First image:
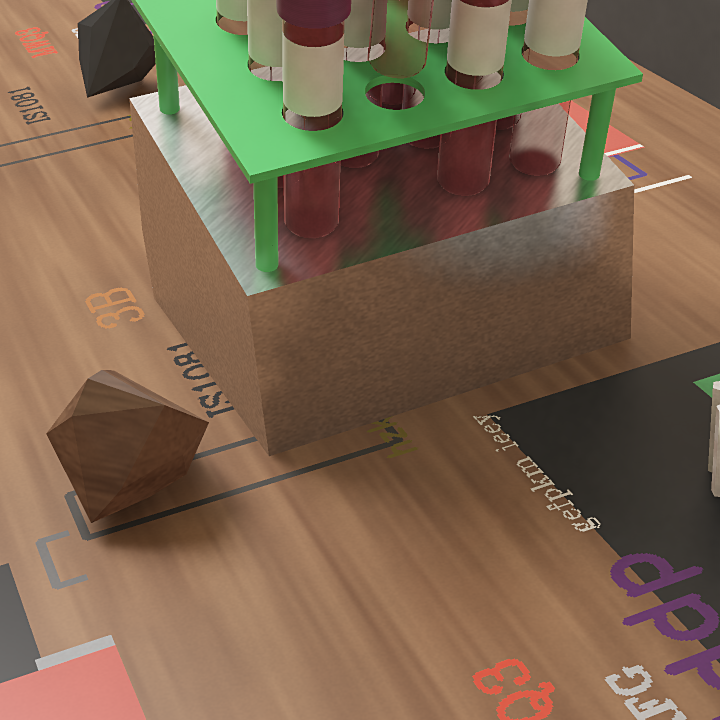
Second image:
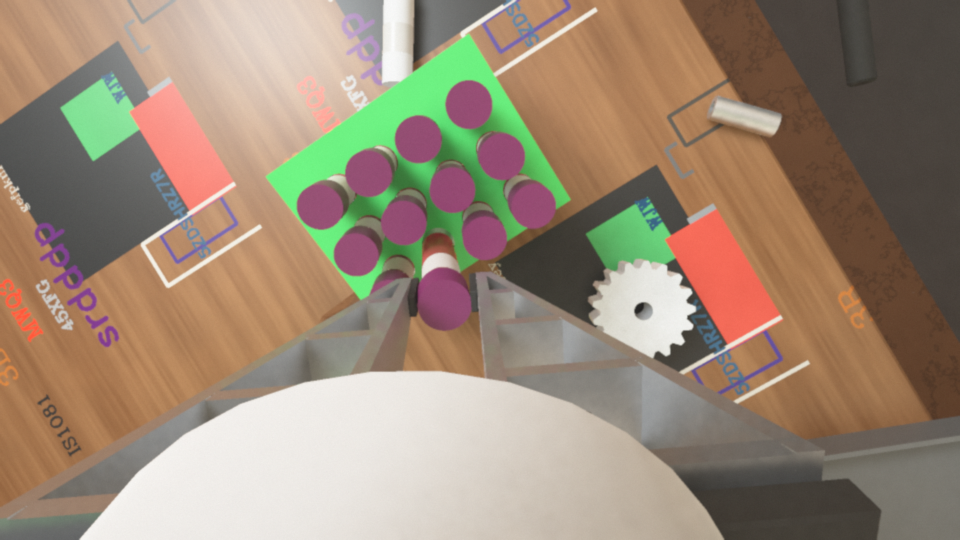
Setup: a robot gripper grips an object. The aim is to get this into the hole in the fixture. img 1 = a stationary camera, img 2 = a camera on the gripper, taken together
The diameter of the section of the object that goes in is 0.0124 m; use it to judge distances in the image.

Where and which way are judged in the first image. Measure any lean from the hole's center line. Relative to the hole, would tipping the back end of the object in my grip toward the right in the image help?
No
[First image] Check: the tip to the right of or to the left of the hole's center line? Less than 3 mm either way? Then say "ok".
ok
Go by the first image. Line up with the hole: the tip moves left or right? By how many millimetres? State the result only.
0.0 mm
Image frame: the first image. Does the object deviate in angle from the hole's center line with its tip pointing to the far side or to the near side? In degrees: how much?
0°
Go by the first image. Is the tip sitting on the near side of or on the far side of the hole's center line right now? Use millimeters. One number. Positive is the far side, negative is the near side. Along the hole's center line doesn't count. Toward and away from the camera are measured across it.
+0.2
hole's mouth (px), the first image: [394, 92]
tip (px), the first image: [396, 63]
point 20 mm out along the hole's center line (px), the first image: [399, 10]
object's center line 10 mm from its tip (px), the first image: [401, 22]
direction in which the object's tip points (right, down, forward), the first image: [-0.07, 0.70, 0.71]
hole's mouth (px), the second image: [438, 243]
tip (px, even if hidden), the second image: [438, 247]
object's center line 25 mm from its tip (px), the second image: [440, 264]
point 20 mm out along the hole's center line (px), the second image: [437, 256]
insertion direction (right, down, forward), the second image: [-0.06, -0.28, 0.96]
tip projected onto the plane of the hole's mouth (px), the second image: [438, 243]
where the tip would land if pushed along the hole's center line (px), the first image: [395, 91]
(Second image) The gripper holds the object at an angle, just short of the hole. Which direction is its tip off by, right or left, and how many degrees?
Left, 2 degrees
